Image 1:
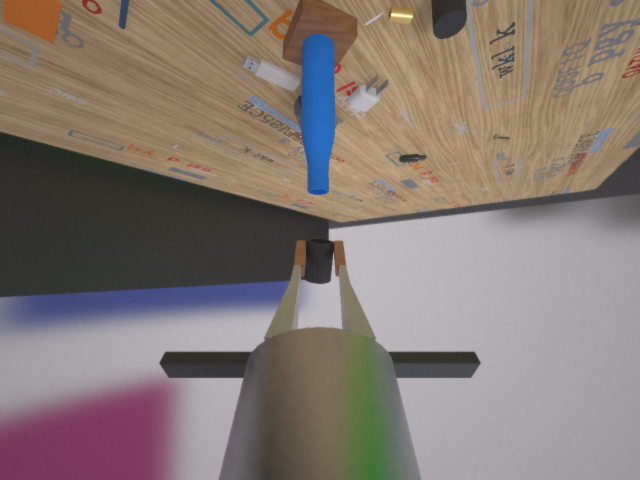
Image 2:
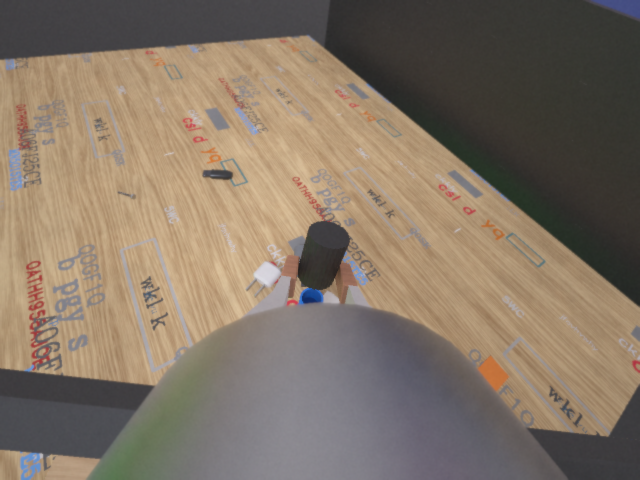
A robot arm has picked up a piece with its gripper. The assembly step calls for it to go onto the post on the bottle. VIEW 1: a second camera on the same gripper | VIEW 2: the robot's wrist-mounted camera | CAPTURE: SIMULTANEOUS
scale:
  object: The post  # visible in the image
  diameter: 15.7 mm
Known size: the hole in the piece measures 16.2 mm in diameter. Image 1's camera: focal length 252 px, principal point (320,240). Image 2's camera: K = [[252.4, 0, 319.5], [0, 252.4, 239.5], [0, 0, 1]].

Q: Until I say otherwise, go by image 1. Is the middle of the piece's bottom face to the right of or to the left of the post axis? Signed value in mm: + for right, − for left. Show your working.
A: Leading end at (320,241), post at (318,192)
Gap along the axis ≈ 36.6 mm
Pushed straight on, it lands at (320,191)
Its miss has a component of 2.4 px right
Scale that way ≈ 1.36 px/mm
Offset = 2.4 / 1.36 = 1.8 mm
So: 1.8

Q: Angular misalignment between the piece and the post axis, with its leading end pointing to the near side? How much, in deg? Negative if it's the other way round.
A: 17

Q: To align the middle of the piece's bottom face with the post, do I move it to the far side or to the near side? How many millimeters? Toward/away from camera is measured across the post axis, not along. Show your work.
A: Image 1: leading end at (320,241), post at (318,192)
Image 2: leading end at (315,275), post at (311,298)
Let g be the gap along the axis, d the offset away from image 1's camera, and s the offset to the right in image 1
s ≈ 1.8 mm
In image 1 it looks 34.8 mm out along the axis: 0.96 g + 0.29 d = 34.8
In image 2 it looks 12.2 mm out along the axis: 0.36 g + 0.92 d - 0.15 s = 12.2
Solving: g = 36.5 mm, d = -0.7 mm
So: 0.7 mm to the far side

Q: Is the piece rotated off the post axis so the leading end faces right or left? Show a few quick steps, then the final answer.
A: Leading end at (320,241)
20 mm back along its center line: (318,267)
If it were straight, that would be at (320,269)
The difference has a component of 2.3 px left
At about 1.38 px/mm, that's 2.3 / 1.38 = 1.7 mm
Its back end leans asin(1.7 / 20) = 5° that way, so its leading end points right
So: right

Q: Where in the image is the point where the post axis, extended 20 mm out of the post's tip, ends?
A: (318,218)

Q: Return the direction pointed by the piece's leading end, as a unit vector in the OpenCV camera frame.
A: [0.08, -0.98, -0.18]

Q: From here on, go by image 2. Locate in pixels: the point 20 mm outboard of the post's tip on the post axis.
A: (315,286)

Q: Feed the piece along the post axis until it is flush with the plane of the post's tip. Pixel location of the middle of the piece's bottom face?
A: (308,299)

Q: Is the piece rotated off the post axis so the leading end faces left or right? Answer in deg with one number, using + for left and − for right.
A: 2

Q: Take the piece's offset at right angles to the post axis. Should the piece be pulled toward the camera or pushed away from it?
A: pushed
